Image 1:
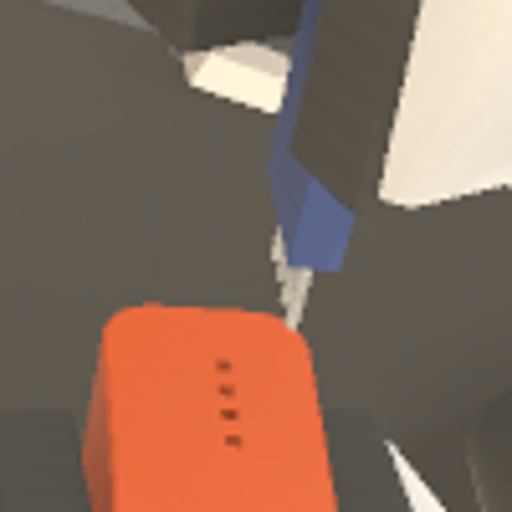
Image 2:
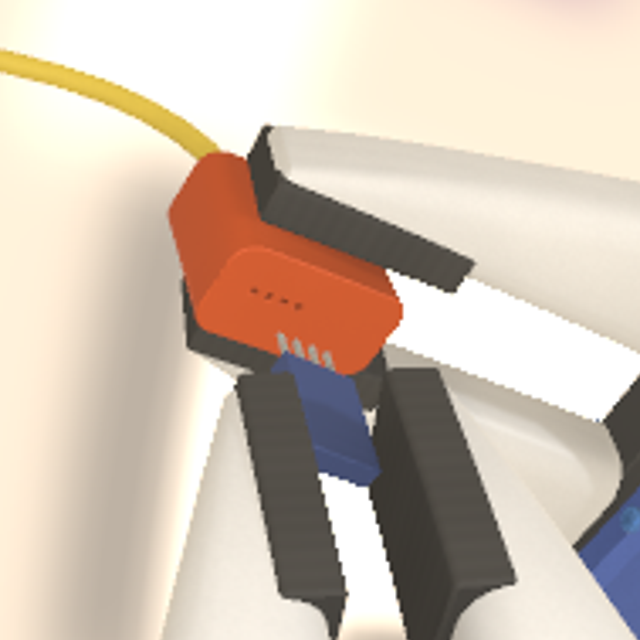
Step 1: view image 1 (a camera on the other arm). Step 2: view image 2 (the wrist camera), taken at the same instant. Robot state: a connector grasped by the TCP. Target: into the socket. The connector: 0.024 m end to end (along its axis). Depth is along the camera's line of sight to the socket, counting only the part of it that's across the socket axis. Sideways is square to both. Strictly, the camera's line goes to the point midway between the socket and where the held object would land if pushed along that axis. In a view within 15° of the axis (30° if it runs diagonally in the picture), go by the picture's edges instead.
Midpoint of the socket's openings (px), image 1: (228, 401)
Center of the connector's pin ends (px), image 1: (283, 290)
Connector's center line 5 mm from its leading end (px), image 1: (297, 233)
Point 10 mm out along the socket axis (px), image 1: (252, 305)
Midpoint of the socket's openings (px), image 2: (276, 299)
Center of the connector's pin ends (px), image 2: (303, 344)
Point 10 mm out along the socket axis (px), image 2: (292, 346)
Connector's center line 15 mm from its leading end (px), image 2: (325, 419)
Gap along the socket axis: 12 mm
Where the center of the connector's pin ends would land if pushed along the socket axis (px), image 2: (284, 290)
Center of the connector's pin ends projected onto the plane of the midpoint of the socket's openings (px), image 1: (253, 403)

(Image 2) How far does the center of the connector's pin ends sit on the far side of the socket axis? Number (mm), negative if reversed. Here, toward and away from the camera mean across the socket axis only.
-1

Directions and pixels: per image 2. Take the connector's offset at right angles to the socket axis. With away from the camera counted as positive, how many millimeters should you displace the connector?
1 mm

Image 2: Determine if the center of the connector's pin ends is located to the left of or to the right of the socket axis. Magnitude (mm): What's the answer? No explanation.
1 mm right

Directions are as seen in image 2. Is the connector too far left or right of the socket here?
right

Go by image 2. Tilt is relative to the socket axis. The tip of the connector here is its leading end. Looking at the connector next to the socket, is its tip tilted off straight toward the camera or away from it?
Its tip is tilted off away from the camera.

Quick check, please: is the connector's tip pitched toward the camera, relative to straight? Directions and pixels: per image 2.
No

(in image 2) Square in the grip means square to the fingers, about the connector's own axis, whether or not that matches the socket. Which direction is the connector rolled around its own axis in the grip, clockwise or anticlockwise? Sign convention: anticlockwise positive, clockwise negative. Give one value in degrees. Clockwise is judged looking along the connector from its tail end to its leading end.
-28

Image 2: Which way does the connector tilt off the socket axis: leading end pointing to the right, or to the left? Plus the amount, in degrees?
2° right

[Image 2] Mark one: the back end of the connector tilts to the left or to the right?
left

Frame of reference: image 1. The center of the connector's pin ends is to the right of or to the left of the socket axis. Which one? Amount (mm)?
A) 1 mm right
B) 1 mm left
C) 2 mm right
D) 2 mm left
C
